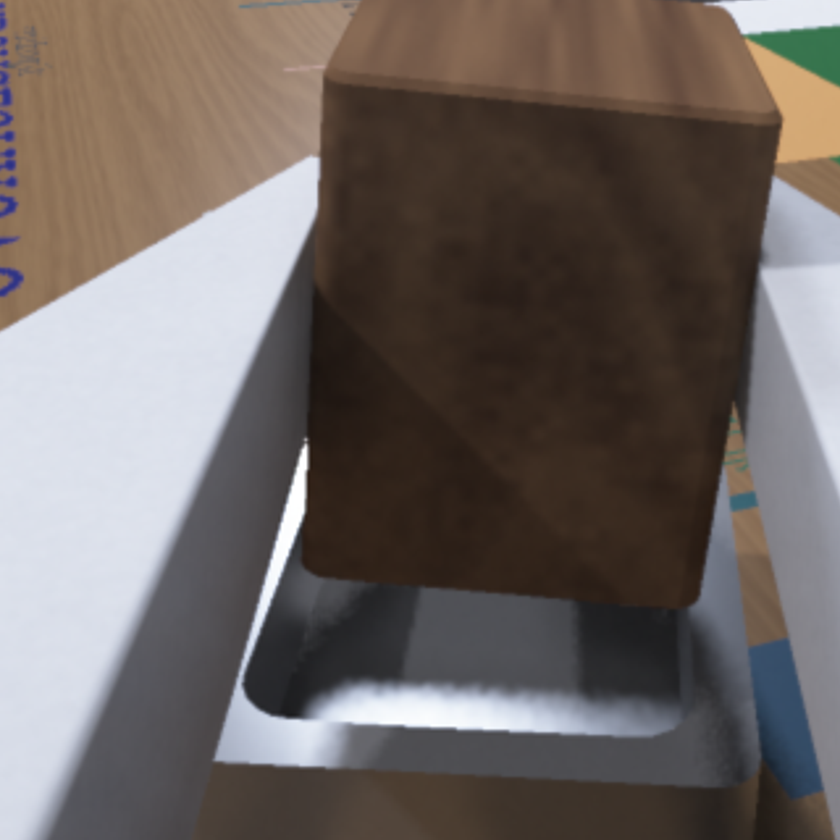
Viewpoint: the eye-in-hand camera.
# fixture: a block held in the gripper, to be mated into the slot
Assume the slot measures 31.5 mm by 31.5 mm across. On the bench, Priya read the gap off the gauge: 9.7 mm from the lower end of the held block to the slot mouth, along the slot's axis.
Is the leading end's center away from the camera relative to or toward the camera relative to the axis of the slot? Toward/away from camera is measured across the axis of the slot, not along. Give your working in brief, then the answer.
Leading end at (505, 484), slot at (483, 579)
Gap along the axis ≈ 9.7 mm
Pushed straight in, it lands at (505, 592)
Its miss has a component of 12.8 px toward the camera
Scale that way ≈ 8.25 px/mm
Offset = 12.8 / 8.25 = 1.6 mm
So: toward
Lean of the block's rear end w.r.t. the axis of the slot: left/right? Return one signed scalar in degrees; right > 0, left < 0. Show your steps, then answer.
Leading end at (505, 484)
30 mm back along its center line: (547, 97)
If it were straight, that would be at (506, 95)
The difference has a component of 41.0 px right
At about 15.22 px/mm, that's 41.0 / 15.22 = 2.7 mm
Its rear end leans asin(2.7 / 30) = 5° that way, so its leading end points left
So: 5
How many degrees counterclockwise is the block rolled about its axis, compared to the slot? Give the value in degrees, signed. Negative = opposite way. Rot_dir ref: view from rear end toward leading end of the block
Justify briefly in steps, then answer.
Across its leading end, its midline runs from (334, 469) to (676, 499)
Matched to the slot, that would run from (335, 464) to (676, 504)
So it's rolled about 3° counterclockwise
So: 3
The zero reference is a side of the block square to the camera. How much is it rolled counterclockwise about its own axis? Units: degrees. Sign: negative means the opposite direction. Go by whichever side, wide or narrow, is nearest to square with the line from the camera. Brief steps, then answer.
Across its leading end, its midline runs from (334, 469) to (676, 499)
Square to the camera, that would run from (334, 466) to (676, 503)
So it's rolled about 2° counterclockwise
So: 2
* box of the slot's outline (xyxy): [227, 460, 697, 739]
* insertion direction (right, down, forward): [-0.01, 0.93, 0.37]
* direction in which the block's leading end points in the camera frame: [-0.10, 0.92, 0.37]
